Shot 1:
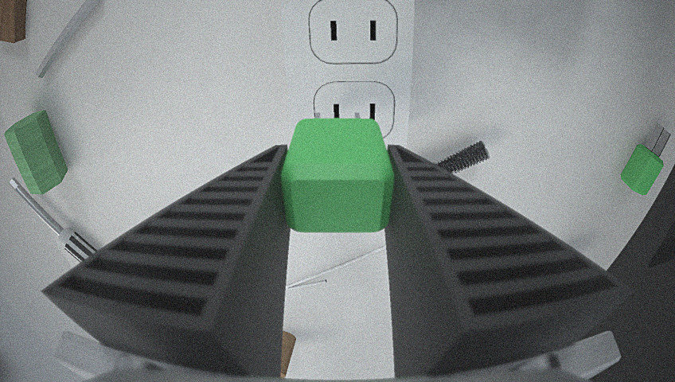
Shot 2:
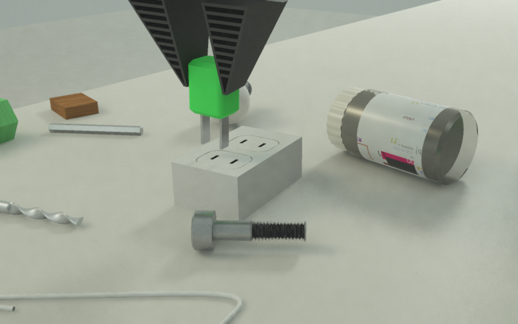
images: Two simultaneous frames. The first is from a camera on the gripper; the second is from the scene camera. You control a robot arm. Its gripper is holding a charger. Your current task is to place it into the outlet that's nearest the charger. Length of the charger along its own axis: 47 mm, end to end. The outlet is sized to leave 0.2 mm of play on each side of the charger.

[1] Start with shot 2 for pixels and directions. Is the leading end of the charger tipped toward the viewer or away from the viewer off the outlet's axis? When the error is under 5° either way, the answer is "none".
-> none

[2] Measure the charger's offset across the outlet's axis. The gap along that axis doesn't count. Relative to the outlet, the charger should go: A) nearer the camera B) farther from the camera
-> A

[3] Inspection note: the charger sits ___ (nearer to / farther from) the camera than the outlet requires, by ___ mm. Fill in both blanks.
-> Farther from, 3 mm
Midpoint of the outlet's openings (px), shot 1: (354,112)
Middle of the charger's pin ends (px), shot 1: (337,120)
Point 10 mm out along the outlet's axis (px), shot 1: (354,123)
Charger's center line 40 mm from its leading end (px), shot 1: (337,188)
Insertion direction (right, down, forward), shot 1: [0.04, -0.58, 0.82]
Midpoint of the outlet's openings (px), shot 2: (224,159)
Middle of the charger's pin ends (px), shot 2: (214,145)
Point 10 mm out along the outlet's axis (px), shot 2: (223,142)
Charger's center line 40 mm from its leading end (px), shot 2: (214,73)
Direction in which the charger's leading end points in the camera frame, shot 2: [-0.02, 0.92, 0.38]
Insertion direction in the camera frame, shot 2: [0.02, 0.93, 0.37]
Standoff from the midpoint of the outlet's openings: 7 mm
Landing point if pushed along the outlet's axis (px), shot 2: (215,157)
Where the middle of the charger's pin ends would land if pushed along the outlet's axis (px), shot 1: (338,113)
